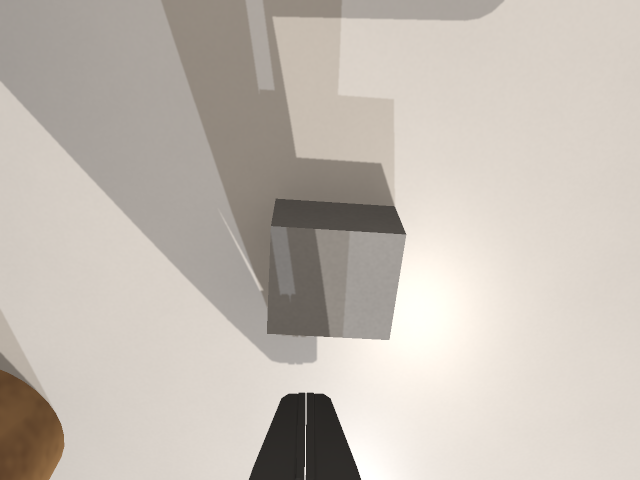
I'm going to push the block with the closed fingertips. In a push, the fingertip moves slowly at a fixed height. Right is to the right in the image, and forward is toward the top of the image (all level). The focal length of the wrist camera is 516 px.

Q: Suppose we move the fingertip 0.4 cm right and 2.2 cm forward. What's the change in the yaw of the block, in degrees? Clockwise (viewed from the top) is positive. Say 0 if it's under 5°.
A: 0
